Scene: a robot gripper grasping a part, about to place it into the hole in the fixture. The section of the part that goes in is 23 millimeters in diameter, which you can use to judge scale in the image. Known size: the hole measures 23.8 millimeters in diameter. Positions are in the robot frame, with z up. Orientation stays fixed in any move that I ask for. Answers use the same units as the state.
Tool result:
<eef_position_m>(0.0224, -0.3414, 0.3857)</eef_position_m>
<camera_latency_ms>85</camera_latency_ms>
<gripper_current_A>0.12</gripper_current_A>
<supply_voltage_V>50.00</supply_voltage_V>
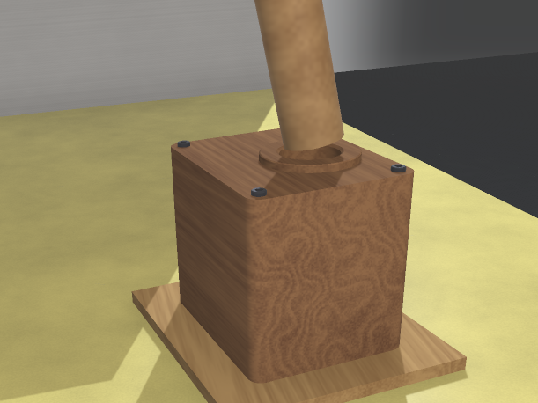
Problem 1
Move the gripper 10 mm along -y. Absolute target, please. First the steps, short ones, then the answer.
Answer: Now at (0.0224, -0.3414, 0.3857)
Move by (0.0000, -0.0100, 0.0000)
x: 0.0224 + 0.0000 = 0.0224
y: -0.3414 - 0.0100 = -0.3514
z: 0.3857 + 0.0000 = 0.3857
So: (0.0224, -0.3514, 0.3857)
